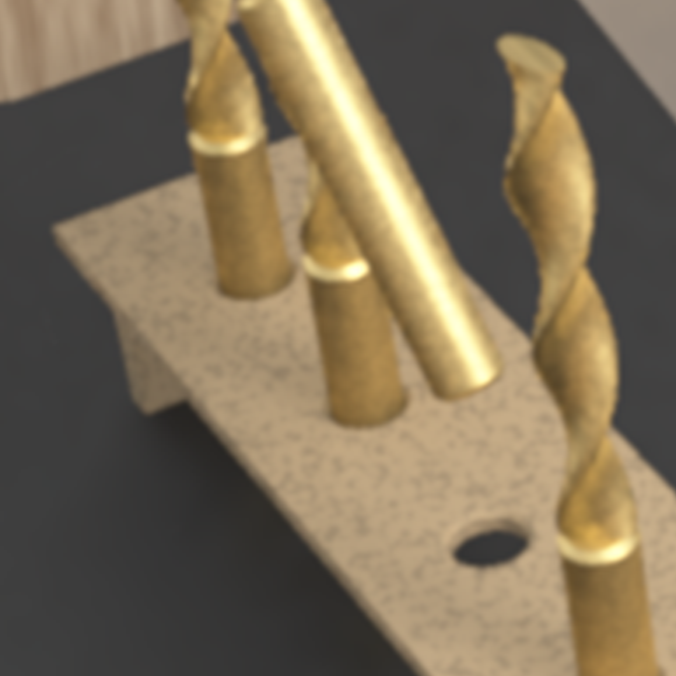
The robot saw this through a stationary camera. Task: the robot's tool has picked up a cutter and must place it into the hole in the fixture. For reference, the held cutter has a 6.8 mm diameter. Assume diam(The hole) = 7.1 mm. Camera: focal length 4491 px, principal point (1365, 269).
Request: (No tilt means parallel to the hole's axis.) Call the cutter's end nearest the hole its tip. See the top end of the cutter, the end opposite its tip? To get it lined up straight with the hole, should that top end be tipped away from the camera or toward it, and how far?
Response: Toward the camera, 23 degrees.

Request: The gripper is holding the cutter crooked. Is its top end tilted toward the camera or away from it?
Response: away

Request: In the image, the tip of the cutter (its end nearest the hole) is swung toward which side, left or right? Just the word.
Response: right

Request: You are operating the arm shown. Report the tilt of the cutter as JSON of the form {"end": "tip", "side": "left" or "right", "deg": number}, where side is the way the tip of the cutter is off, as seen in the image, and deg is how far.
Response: {"end": "tip", "side": "right", "deg": 17}

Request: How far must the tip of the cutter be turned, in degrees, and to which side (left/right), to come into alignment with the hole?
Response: 17 degrees, left

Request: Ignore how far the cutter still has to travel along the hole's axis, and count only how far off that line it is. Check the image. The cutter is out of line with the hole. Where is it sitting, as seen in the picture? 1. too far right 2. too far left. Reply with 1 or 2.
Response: 1
